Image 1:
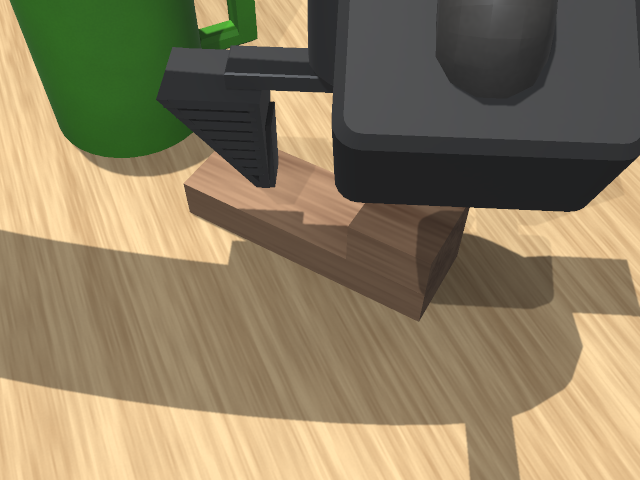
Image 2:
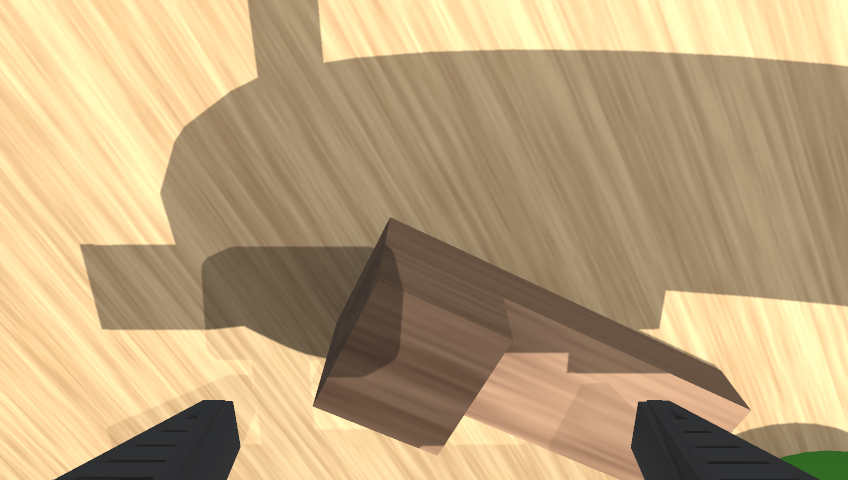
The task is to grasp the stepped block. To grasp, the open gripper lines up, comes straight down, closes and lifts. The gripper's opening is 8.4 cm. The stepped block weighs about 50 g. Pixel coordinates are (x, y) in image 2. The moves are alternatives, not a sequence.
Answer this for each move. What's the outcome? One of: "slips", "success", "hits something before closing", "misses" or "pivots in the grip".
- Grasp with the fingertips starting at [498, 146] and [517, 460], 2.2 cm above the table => slips
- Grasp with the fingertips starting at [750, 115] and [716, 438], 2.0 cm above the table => misses
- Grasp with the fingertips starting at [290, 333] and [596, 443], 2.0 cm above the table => success
